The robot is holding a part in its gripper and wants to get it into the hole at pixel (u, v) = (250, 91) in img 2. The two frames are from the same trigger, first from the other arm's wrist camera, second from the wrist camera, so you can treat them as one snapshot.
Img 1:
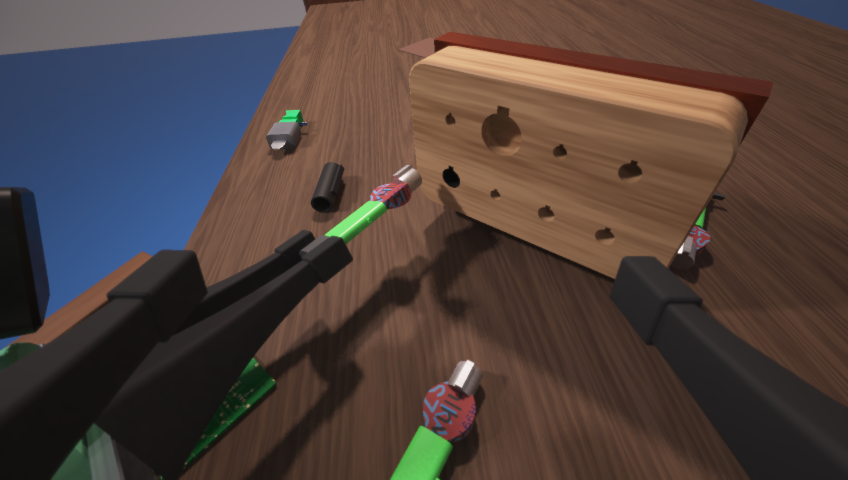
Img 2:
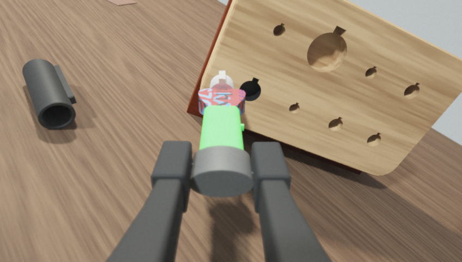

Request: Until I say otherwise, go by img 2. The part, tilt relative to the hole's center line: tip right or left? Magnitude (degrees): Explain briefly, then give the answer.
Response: Tip at (221, 85)
50 mm back along its center line: (221, 135)
If it were straight, that would be at (221, 135)
The difference has a component of 0.0 px right
At about 2.75 px/mm, that's 0.0 / 2.75 = 0.0 mm
Its back end leans asin(0.0 / 50) = 0° that way
Final answer: 0°

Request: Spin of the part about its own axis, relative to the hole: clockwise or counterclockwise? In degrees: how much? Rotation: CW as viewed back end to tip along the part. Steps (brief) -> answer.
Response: Across its tip, its midline runs from (210, 85) to (233, 85)
Matched to the hole, that would run from (211, 81) to (232, 89)
So it's rolled about 22° counterclockwise
Final answer: 22° counterclockwise

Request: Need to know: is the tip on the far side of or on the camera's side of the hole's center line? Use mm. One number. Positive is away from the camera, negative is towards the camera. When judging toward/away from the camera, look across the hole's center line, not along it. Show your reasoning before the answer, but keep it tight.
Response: Img 2: tip at (221, 85), hole at (250, 91)
Img 1: tip at (414, 177), hole at (451, 178)
Let g be the gap along the axis, d the offset away from img 2's camera, and s the offset to the right in img 2
s ≈ -14.6 mm
In img 2 it looks -6.1 mm out along the axis: 0.38 g + 0.92 d + 0.11 s = -6.1
In img 1 it looks 15.4 mm out along the axis: 0.74 g + 0.24 d - 0.62 s = 15.4
Solving: g = 11.7 mm, d = -9.7 mm
Final answer: -9.7
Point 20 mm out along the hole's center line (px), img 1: (430, 196)
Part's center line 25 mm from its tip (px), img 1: (385, 200)
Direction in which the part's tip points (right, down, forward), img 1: [0.61, -0.59, 0.54]
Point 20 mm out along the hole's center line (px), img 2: (253, 106)
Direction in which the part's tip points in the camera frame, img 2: [-0.03, -0.50, 0.87]
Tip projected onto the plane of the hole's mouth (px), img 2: (222, 77)
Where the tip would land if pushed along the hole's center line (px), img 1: (426, 167)

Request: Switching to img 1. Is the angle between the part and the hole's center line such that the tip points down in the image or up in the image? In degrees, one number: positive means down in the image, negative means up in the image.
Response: 0
